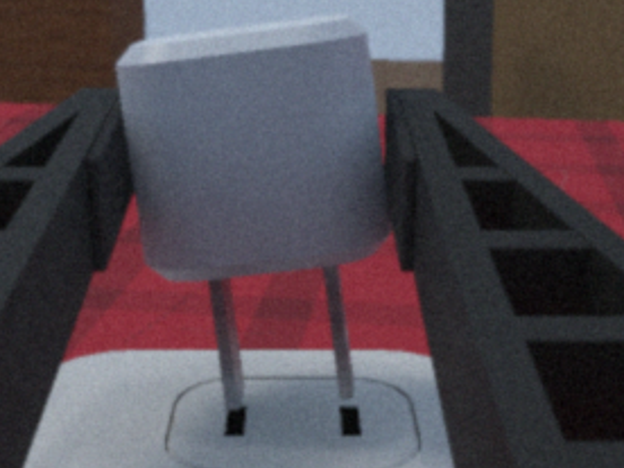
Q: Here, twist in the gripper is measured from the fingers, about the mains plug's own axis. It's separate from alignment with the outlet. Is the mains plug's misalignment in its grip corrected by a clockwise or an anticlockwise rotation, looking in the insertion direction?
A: Anticlockwise
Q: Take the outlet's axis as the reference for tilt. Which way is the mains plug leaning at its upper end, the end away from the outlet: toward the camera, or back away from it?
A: Back away from it
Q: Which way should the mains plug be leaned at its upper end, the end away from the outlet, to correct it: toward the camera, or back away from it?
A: Toward the camera
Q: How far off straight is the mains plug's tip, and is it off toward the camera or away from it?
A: 4°, toward the camera
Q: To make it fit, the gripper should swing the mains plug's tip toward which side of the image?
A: Left
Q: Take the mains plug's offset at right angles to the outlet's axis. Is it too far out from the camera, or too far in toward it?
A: Too far out from the camera, 2.7 mm.
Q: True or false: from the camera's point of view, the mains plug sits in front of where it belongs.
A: False
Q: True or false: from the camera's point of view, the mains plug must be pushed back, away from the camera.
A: False
